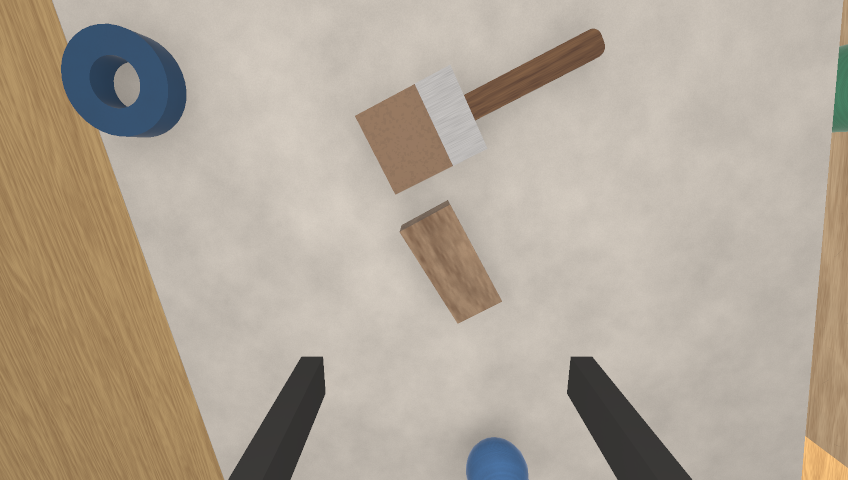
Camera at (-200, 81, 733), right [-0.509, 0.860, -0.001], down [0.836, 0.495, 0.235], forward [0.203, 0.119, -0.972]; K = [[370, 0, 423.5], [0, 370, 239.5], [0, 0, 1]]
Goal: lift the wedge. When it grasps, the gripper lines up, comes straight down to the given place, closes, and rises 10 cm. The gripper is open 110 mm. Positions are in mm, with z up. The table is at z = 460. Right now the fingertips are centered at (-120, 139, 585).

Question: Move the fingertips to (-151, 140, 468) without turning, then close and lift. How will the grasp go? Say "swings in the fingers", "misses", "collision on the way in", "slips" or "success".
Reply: success

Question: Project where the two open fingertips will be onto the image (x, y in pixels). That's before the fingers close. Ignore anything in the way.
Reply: (385, 251) and (533, 251)

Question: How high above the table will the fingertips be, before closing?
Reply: 8 mm

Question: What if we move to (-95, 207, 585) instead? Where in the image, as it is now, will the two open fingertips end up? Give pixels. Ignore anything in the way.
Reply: (425, 475) and (650, 475)

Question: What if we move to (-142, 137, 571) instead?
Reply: (348, 319) and (579, 320)

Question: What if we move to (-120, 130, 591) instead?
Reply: (301, 372) and (554, 372)

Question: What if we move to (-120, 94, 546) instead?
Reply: (267, 293) and (472, 293)

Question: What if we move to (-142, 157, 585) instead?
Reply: (382, 353) and (628, 353)

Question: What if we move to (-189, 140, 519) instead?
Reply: (409, 219) and (596, 219)

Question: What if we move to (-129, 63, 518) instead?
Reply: (246, 240) and (430, 240)

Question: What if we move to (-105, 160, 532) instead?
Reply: (366, 358) and (548, 358)
